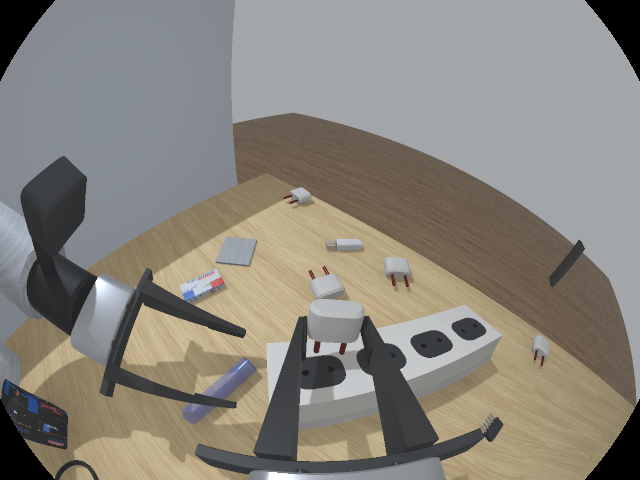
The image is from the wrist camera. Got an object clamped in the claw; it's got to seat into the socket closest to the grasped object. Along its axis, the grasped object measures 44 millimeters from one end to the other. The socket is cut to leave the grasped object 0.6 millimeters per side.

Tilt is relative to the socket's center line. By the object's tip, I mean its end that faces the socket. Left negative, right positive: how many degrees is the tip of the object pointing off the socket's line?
-6°

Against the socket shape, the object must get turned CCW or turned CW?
CCW

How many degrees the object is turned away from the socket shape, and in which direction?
12° clockwise

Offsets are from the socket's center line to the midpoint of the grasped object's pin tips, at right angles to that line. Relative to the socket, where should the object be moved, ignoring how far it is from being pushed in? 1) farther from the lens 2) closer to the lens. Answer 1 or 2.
2

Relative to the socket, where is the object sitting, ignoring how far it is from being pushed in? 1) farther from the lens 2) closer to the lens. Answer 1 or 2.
1

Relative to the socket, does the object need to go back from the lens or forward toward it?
Forward toward the lens, 9.8 mm.

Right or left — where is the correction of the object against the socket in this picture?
Left
